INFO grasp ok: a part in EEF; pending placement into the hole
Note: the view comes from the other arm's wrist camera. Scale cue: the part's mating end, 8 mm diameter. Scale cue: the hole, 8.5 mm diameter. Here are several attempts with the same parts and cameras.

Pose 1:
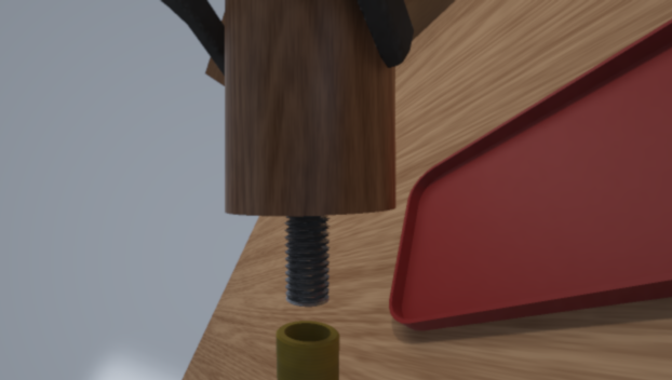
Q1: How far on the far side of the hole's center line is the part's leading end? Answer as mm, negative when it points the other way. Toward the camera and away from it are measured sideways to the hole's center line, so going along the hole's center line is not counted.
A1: 0

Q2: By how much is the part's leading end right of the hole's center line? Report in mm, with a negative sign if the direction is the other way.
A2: 0

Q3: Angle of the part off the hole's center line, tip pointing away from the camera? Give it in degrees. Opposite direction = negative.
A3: 0

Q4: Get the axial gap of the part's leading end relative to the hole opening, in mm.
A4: 6 mm

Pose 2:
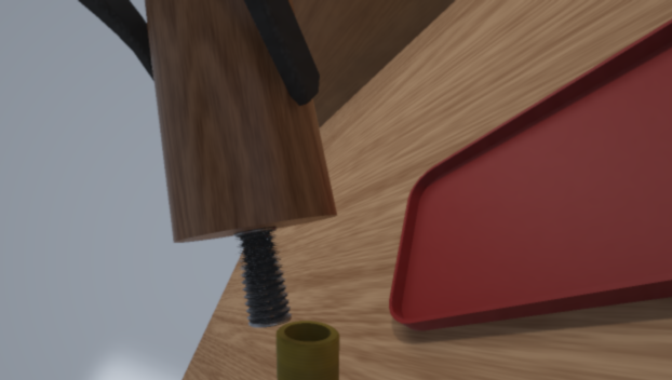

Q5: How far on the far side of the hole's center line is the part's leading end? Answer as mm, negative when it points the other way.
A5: -3

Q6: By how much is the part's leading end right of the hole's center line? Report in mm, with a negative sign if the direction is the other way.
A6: -7

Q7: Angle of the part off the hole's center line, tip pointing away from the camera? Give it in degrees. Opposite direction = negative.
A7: -9

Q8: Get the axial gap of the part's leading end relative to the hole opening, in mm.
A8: 3 mm

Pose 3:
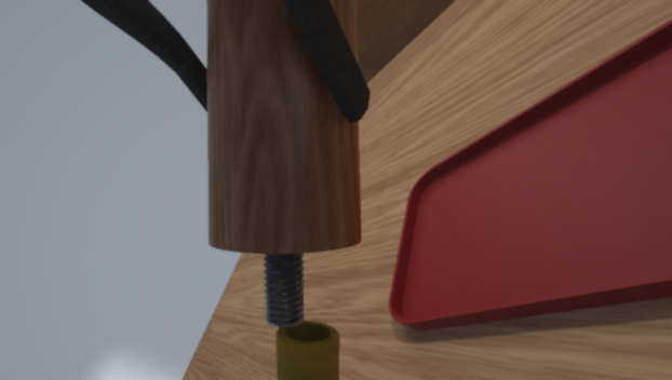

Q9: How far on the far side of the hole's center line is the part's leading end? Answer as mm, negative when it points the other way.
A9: 5

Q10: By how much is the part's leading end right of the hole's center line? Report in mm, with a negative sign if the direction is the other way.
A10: -4

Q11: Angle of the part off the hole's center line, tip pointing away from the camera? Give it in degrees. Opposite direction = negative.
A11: 0

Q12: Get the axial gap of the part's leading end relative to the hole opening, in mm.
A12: 0 mm

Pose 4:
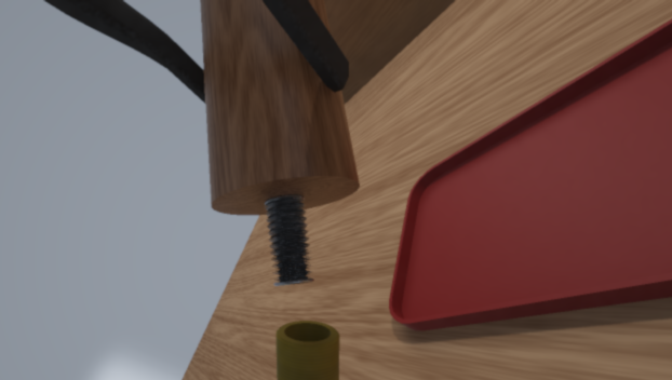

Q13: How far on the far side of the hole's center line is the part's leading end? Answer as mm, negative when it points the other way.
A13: 4

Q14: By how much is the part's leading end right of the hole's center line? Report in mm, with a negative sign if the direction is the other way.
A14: -2

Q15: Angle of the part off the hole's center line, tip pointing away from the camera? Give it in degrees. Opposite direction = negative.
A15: -15

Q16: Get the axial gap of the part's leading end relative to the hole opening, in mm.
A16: 8 mm

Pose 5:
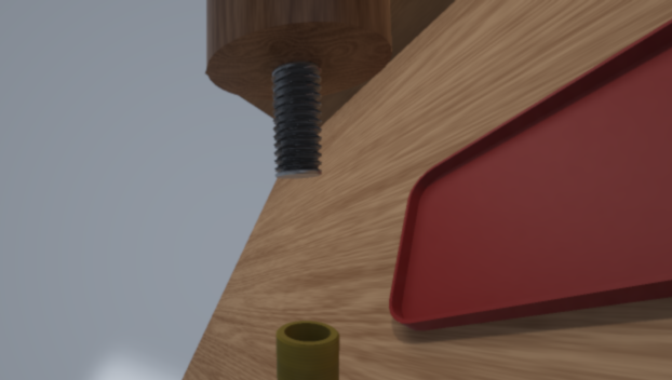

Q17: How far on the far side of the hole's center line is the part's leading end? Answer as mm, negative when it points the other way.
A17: -2

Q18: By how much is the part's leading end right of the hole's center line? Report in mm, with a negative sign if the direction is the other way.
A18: -1

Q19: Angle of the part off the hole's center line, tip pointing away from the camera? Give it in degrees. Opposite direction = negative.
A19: -5

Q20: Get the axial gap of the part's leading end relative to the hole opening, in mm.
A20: 28 mm
